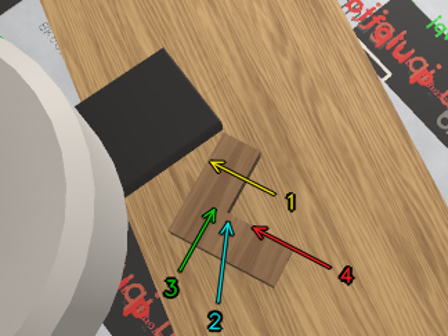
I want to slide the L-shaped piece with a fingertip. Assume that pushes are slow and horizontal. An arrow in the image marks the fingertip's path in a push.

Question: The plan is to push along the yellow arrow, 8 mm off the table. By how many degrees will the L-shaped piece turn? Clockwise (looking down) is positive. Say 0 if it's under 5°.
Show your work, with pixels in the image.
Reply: The push goes from (274, 194) to (211, 162).
In the image, it goes mostly left.
The center of mass is at (229, 215).
The push's line passes above the center of mass.
Pushing left, above the center of mass, turns it counterclockwise.
Answer: -41
